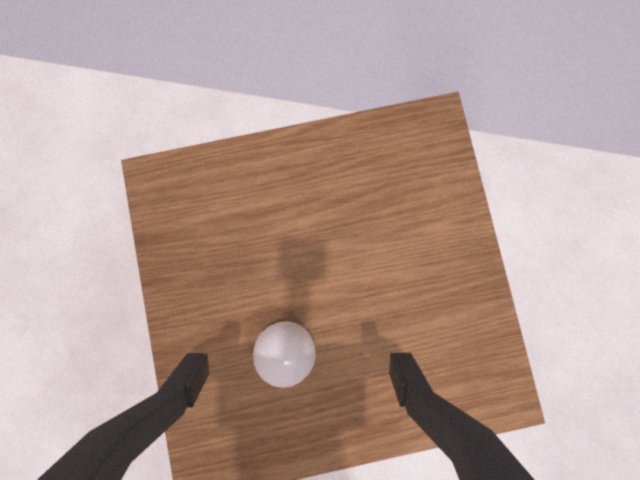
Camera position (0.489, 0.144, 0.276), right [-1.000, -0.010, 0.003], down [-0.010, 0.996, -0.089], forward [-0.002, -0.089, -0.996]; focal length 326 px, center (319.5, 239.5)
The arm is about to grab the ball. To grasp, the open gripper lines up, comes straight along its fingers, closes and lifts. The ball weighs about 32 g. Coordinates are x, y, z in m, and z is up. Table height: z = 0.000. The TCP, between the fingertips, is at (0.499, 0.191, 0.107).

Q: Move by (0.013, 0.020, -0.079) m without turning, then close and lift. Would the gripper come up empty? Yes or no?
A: No

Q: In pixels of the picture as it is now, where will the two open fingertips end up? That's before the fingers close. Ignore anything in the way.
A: (225, 359) and (348, 359)

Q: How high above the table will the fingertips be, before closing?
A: 0.028 m

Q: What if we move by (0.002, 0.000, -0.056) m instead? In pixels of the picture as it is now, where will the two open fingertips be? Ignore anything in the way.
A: (233, 339) and (368, 338)

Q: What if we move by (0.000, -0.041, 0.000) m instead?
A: (212, 281) and (388, 281)
